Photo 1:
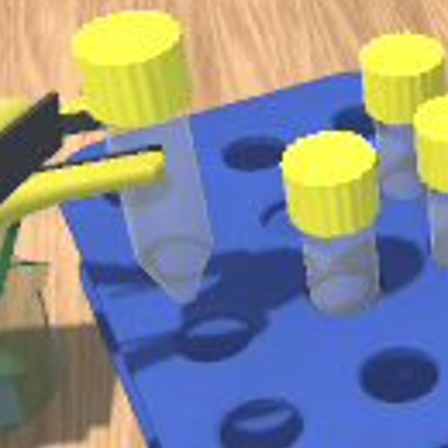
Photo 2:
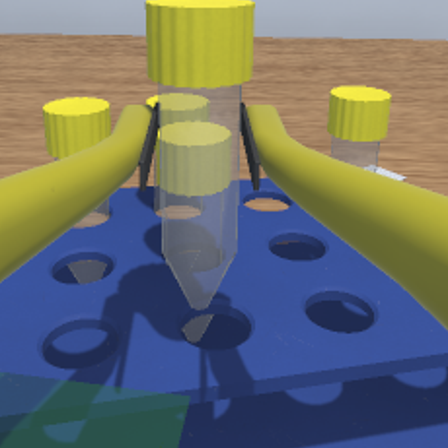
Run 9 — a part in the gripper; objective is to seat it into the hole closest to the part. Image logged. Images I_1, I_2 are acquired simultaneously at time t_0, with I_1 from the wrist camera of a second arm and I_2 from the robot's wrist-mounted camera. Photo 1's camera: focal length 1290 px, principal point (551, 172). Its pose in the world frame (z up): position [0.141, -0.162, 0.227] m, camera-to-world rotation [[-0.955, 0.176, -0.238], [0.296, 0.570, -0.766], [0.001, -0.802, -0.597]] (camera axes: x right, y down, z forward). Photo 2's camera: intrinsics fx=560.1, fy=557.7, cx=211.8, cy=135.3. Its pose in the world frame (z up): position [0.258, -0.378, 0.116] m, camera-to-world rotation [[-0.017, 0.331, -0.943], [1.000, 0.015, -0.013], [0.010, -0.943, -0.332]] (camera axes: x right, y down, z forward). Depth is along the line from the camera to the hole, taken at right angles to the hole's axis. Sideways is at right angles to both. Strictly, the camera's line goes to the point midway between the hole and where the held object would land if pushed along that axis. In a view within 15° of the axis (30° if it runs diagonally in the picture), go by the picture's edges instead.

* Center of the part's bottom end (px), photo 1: (185, 297)
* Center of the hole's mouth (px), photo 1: (214, 332)
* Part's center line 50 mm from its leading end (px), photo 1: (141, 103)
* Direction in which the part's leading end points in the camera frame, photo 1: [0.00, 0.80, 0.60]
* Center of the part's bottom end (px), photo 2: (199, 304)
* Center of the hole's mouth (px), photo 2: (215, 322)
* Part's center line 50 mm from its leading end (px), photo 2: (199, 81)
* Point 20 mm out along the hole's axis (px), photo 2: (216, 246)
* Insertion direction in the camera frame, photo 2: [-0.01, 0.94, 0.33]
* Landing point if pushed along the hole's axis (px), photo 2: (199, 335)
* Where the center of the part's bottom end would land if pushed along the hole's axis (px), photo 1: (191, 326)

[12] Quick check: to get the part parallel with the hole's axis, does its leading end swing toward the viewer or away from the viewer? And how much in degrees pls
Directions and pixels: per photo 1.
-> 0 degrees

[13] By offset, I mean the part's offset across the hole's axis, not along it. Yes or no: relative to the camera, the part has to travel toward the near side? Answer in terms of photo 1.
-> Yes

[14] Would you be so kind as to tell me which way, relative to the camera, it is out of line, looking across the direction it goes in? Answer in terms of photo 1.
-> Away from the camera
